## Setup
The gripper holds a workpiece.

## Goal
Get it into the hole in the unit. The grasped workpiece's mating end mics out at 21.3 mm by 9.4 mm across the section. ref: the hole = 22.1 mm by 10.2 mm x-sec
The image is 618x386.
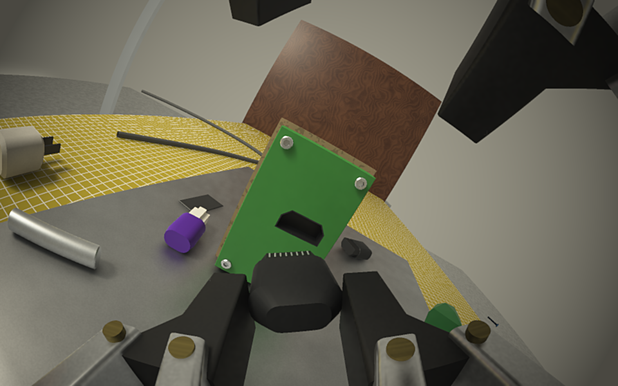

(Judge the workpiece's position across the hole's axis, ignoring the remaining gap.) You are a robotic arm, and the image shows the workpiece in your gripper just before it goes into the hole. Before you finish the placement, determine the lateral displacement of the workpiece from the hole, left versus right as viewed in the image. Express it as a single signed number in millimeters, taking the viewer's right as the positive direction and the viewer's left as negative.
-4.2 mm
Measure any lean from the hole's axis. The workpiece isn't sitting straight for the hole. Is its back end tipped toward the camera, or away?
Toward
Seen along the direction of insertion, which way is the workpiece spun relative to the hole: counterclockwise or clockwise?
It's spun counterclockwise.
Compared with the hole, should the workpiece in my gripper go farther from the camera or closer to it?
It should go farther from the camera.
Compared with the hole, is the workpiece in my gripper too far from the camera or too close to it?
It's too close to the camera.
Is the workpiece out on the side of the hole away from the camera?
No
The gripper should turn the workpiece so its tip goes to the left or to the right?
So the tip goes to the right.
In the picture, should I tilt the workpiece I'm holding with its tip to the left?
No
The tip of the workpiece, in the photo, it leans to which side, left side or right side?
left
